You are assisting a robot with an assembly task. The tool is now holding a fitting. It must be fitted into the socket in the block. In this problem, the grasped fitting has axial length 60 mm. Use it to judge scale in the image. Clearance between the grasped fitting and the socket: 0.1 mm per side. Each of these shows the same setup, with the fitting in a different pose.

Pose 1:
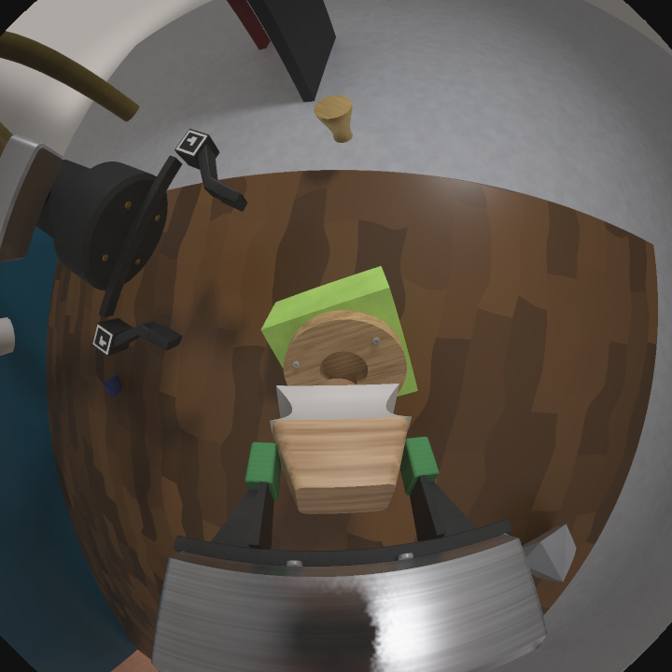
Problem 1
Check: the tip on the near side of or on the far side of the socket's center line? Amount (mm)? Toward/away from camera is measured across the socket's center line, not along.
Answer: 0.6 mm to the near side

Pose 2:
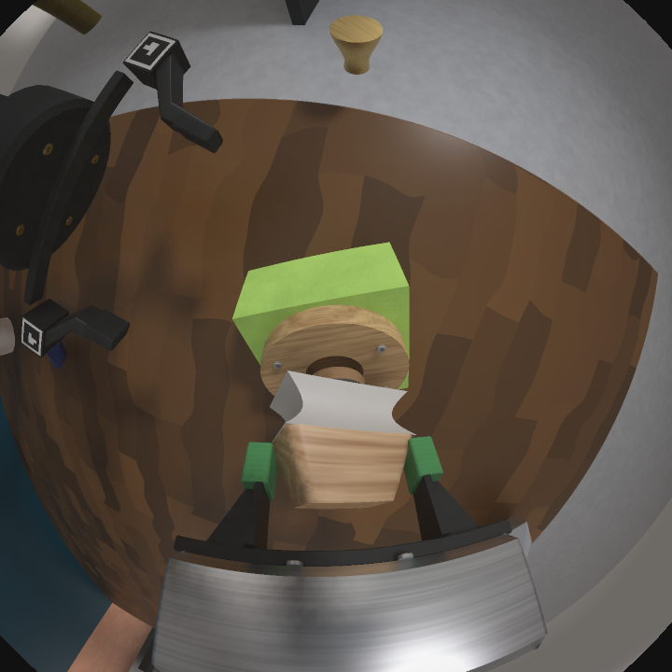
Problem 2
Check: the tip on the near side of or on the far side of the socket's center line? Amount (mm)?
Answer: 2.3 mm to the far side

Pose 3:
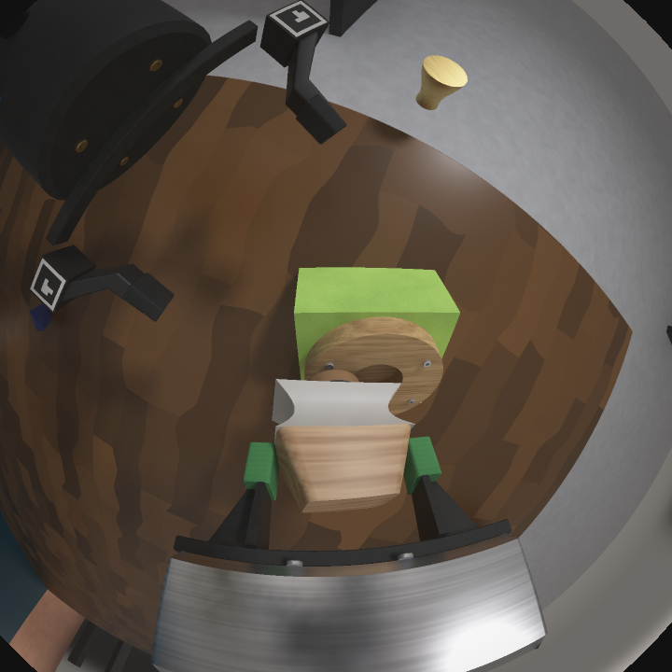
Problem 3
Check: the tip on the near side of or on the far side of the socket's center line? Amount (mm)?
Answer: 4.8 mm to the near side

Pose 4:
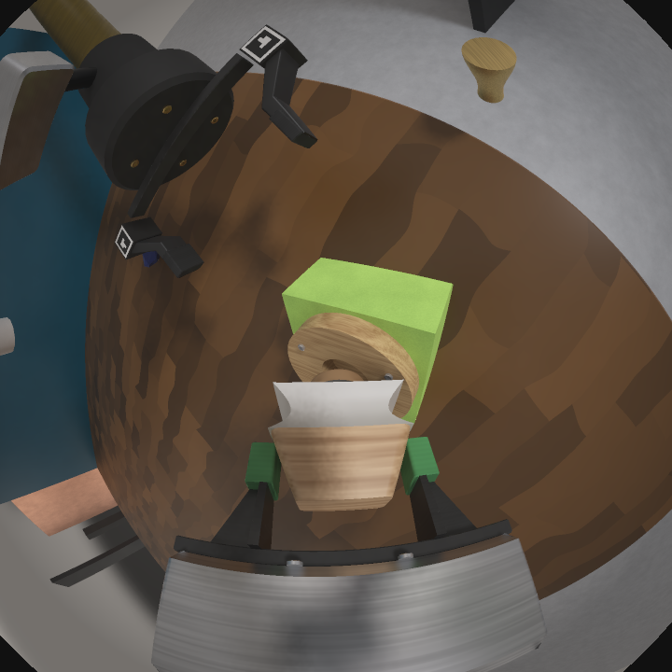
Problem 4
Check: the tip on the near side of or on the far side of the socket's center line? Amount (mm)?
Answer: 3.6 mm to the near side

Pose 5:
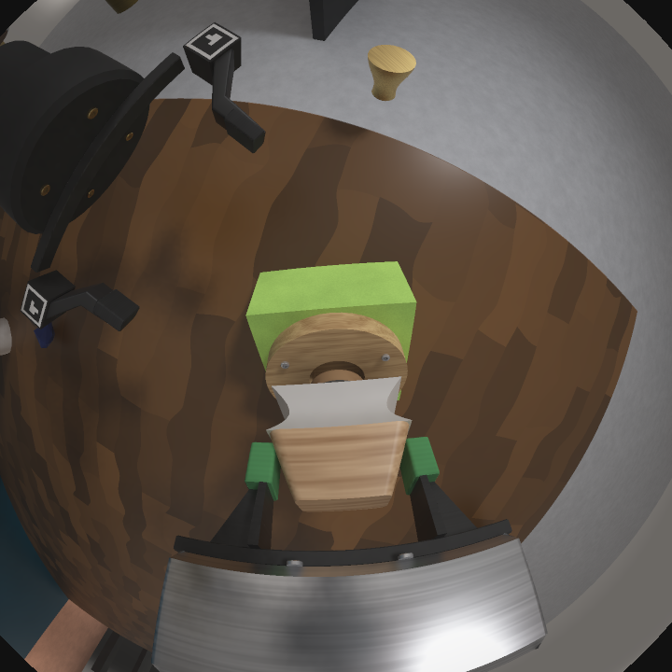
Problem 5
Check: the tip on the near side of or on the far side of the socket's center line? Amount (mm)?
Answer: 0.0 mm

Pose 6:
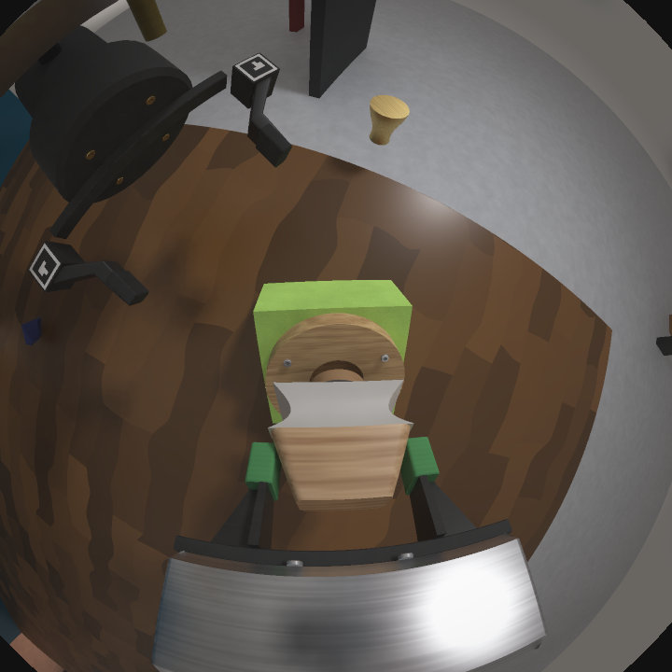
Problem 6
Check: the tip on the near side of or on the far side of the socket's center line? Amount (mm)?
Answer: 2.3 mm to the near side

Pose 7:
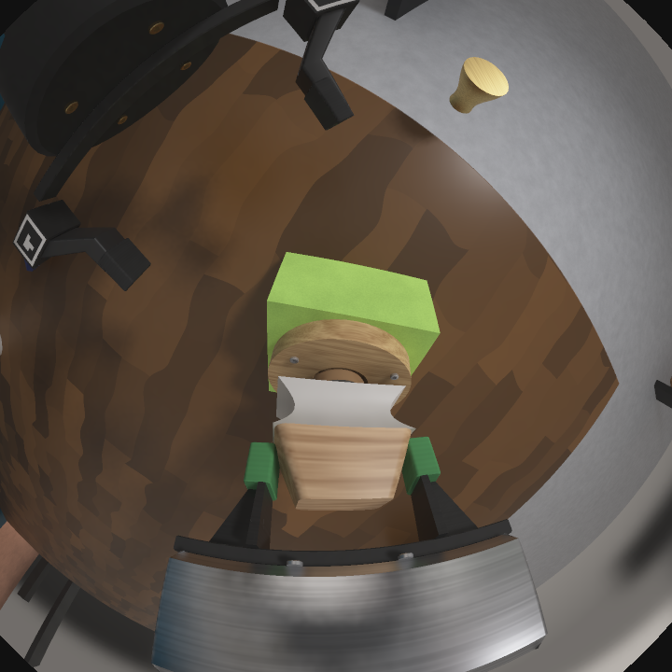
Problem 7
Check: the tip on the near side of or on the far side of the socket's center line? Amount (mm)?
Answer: 1.2 mm to the near side

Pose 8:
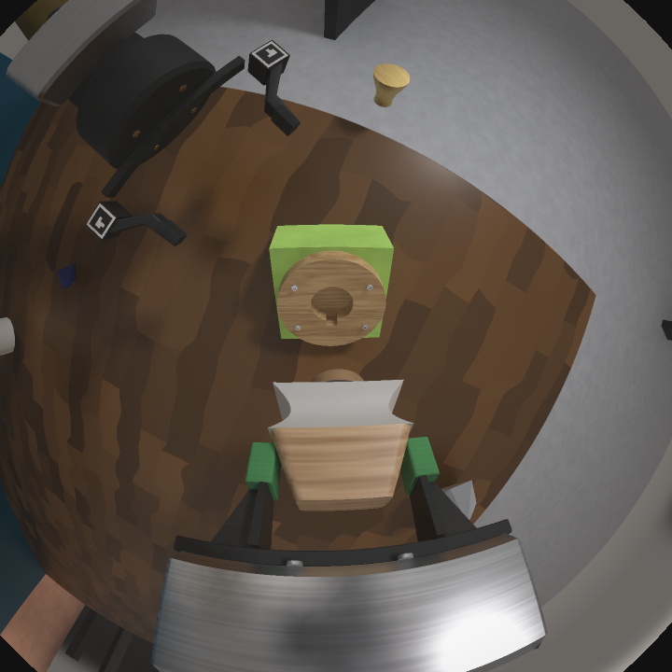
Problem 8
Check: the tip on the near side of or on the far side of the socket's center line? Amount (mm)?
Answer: 0.0 mm
